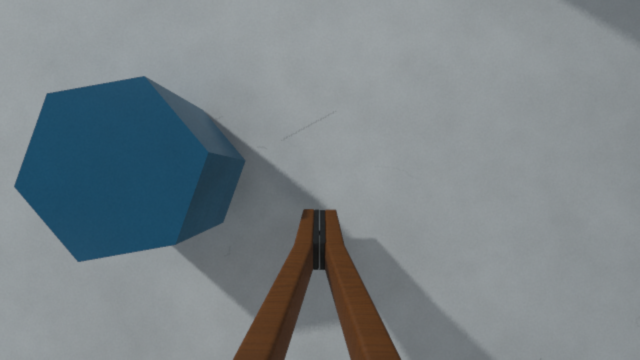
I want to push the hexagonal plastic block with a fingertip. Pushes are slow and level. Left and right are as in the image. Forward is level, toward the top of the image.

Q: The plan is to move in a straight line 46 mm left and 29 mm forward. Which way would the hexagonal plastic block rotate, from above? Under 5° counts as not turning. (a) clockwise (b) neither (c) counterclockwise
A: c

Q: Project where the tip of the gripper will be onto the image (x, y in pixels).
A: (217, 158)

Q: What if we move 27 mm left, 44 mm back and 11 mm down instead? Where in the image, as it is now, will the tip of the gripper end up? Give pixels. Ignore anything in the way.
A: (265, 306)

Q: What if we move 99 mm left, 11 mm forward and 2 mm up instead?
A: (96, 199)
